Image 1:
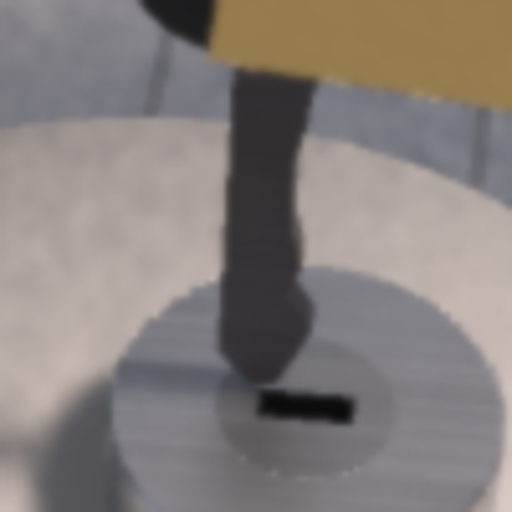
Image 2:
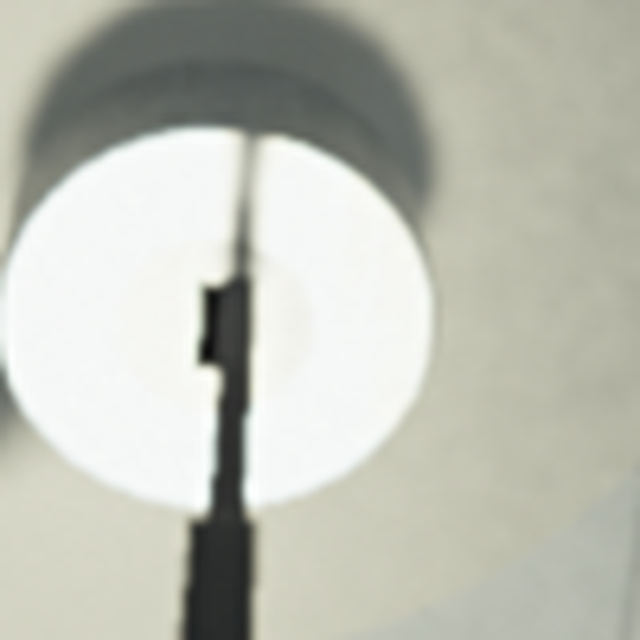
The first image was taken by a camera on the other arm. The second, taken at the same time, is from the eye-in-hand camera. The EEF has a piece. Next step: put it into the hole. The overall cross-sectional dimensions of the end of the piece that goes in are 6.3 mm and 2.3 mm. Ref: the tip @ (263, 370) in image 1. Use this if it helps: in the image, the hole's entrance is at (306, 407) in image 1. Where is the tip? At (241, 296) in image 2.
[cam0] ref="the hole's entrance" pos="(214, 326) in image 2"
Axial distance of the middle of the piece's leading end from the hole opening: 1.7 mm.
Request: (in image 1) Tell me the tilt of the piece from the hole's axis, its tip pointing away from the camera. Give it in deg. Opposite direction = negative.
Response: 3.0
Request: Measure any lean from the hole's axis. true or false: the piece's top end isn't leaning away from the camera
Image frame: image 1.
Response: true
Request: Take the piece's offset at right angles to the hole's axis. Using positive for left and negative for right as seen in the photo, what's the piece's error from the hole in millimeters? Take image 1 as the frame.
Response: +3.0 mm
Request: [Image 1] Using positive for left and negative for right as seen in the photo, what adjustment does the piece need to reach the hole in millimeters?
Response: -3.0 mm
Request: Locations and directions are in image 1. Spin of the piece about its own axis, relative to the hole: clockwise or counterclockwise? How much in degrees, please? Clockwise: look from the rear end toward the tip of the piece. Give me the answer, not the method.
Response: 0.1° counterclockwise
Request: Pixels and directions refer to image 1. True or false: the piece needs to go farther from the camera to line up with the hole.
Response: False
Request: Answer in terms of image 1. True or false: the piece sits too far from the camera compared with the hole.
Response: True
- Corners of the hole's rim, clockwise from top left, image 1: (259, 388), (356, 397), (353, 426), (256, 417)
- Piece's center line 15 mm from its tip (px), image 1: (274, 224)
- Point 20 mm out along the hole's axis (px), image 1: (320, 199)
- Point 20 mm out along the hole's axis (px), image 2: (218, 512)
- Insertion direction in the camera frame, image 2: [0.05, -0.40, 0.92]
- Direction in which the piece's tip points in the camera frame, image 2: [0.10, -0.41, 0.91]
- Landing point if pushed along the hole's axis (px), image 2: (240, 283)
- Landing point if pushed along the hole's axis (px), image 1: (262, 386)
